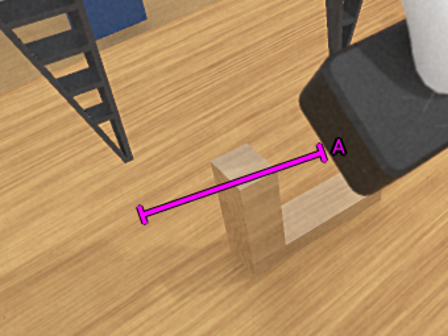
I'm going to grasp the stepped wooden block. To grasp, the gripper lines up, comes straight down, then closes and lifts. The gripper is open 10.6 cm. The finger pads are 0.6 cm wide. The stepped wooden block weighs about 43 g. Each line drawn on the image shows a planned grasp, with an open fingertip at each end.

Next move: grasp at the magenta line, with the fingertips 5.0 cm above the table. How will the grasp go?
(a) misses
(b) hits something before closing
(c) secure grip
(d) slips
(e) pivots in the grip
c
